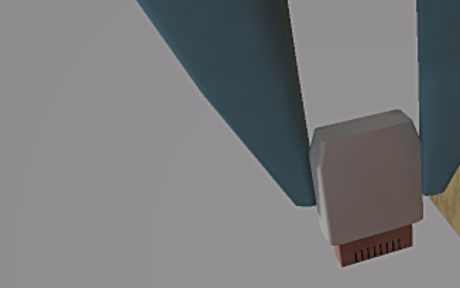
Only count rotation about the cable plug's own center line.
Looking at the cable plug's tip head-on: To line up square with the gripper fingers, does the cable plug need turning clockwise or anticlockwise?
anticlockwise
